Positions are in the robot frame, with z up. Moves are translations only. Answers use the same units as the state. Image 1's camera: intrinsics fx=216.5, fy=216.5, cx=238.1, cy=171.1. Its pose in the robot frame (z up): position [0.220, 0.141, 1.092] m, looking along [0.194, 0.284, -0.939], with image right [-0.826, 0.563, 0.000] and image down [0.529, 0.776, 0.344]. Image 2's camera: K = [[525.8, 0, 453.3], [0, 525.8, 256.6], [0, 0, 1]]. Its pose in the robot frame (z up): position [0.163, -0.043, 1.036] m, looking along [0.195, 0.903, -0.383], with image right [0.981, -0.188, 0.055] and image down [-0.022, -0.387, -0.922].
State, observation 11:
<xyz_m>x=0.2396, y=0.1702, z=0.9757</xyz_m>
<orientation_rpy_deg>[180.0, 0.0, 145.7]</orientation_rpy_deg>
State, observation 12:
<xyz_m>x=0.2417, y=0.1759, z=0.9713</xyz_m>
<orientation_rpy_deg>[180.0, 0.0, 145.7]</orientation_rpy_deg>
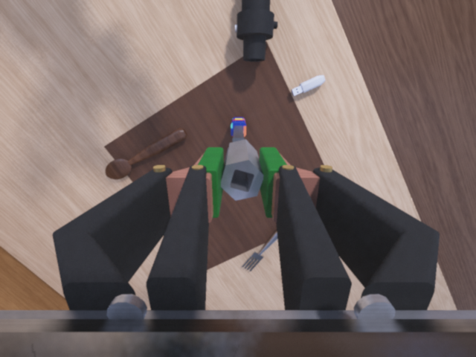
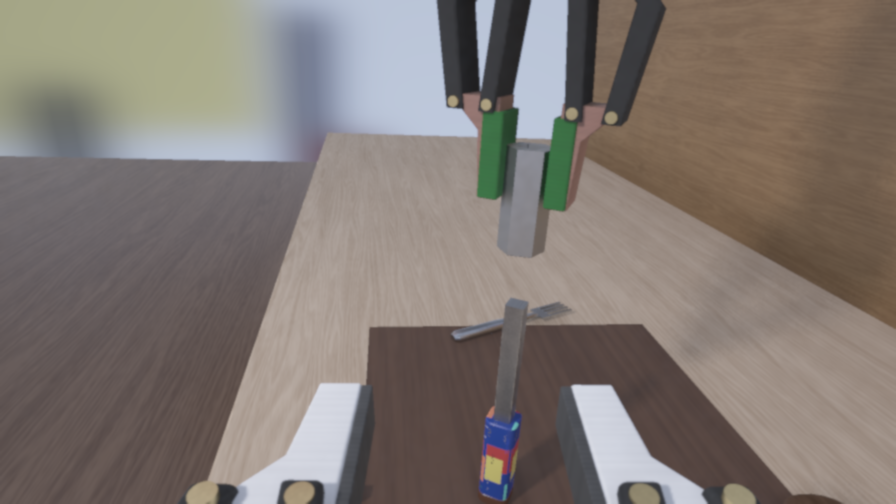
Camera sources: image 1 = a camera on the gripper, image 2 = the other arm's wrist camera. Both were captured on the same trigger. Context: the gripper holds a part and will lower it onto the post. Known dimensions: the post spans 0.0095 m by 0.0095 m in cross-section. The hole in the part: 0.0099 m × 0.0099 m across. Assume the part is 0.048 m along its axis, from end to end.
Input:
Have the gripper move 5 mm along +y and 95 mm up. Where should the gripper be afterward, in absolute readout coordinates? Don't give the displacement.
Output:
x=0.2417, y=0.1809, z=1.0663

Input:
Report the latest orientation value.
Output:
[180.0, 0.0, 145.7]

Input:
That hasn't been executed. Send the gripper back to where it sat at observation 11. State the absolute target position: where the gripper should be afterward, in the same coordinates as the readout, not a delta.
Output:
x=0.2396, y=0.1702, z=0.9757
